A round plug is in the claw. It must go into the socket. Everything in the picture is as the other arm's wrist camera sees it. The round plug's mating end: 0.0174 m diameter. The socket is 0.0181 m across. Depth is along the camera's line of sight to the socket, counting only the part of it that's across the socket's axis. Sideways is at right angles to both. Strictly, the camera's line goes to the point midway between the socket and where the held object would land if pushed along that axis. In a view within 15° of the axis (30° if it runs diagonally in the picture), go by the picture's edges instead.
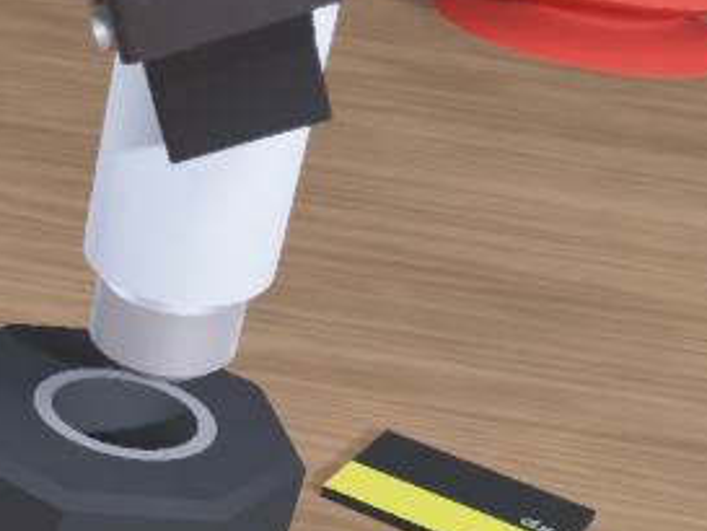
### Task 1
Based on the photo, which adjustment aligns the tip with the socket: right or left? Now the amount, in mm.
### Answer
Left, 2.3 mm
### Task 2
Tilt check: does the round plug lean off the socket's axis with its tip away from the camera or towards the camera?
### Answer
Away
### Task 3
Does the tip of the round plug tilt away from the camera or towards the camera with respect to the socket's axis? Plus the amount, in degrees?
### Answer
Away, 6.9°
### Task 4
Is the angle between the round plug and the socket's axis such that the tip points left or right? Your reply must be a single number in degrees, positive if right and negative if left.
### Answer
1.8
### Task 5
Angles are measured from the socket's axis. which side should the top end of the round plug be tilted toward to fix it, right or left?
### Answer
right
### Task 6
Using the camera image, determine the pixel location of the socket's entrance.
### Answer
[124, 412]
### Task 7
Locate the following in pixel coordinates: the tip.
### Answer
[158, 353]
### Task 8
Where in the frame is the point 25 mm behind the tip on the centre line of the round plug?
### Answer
[195, 174]
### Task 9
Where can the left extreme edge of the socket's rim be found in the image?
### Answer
[51, 396]
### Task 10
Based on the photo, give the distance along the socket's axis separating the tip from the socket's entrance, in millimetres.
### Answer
9.0 mm
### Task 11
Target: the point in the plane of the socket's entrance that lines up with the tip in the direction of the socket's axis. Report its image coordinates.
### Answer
[143, 416]
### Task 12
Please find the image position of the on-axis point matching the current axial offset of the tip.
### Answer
[139, 349]
